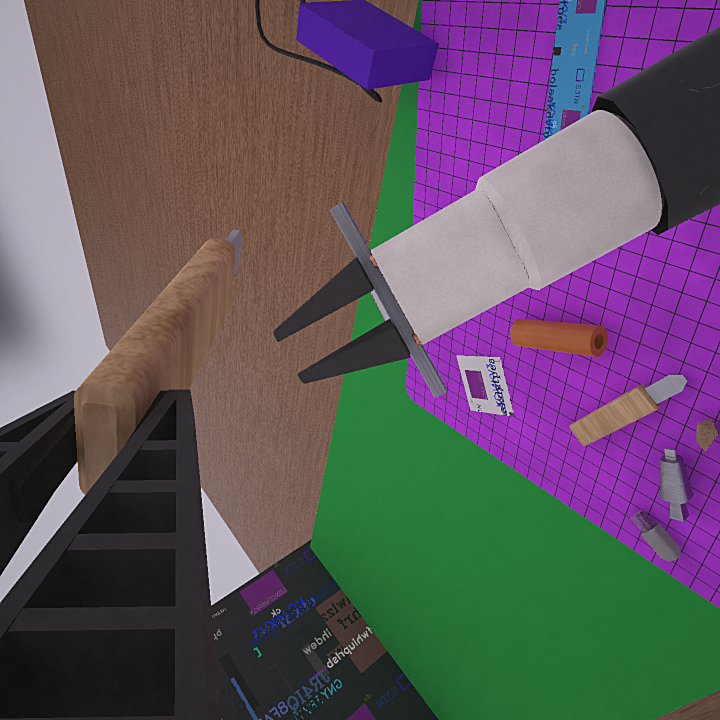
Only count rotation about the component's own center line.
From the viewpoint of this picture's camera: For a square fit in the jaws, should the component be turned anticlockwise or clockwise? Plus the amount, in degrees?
anticlockwise, 10 degrees
